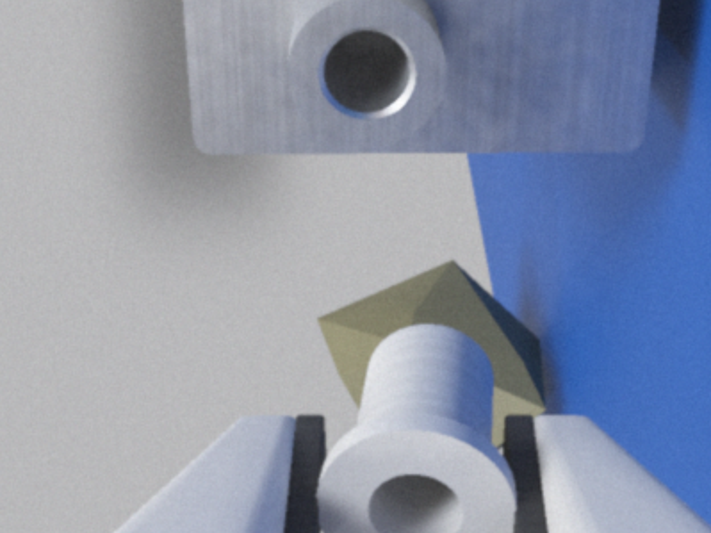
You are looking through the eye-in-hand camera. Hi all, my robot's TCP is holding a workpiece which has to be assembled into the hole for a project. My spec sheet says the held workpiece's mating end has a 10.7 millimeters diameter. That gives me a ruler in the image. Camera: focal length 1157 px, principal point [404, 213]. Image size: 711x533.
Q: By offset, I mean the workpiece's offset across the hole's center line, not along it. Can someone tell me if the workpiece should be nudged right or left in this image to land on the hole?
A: It should be nudged left.
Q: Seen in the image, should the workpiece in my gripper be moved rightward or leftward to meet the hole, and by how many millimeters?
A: Leftward, 4.0 mm
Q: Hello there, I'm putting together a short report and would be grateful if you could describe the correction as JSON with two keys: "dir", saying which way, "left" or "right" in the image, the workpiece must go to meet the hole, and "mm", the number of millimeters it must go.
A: {"dir": "left", "mm": 4.0}
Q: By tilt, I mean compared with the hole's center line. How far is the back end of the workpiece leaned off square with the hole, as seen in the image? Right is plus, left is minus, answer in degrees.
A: -7°
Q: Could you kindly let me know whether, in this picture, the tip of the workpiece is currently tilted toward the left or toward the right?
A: The tip is tilted toward the right.
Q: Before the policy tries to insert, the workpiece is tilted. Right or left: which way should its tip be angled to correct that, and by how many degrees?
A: Left, 7 degrees
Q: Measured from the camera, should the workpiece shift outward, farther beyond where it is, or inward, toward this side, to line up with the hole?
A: Inward
